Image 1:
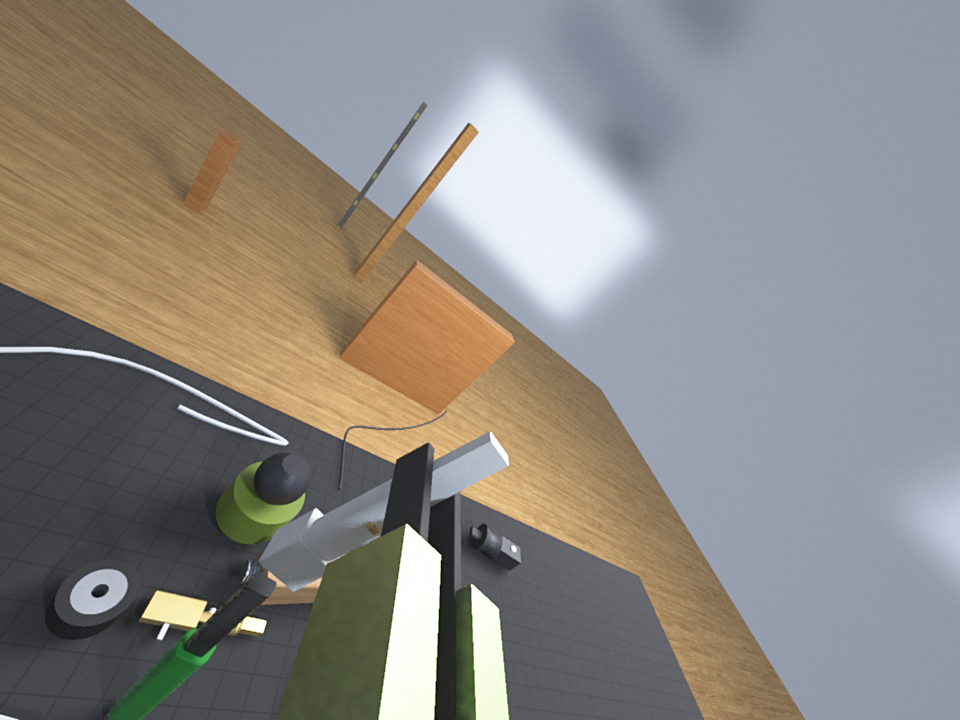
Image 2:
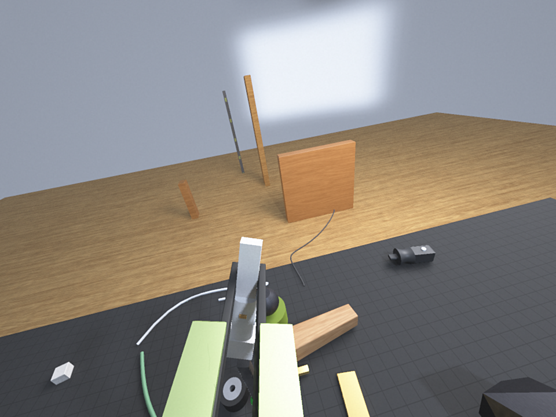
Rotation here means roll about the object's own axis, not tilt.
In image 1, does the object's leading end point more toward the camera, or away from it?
Away

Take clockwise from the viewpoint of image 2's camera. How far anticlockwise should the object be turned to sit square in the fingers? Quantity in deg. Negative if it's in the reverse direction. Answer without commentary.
+5

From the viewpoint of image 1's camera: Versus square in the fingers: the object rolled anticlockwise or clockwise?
Clockwise

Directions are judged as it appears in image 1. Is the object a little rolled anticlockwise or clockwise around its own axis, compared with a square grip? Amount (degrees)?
Clockwise, 5 deg

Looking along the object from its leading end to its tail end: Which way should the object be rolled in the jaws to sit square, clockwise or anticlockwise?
Clockwise
